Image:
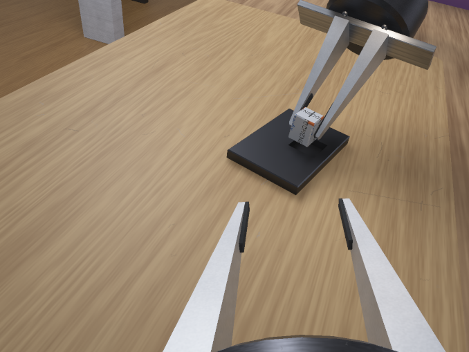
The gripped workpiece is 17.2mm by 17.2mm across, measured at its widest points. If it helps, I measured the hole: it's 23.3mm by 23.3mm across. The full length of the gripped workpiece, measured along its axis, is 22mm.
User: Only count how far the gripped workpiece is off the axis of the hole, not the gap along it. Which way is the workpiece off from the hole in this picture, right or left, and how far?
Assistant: Left, 6 mm
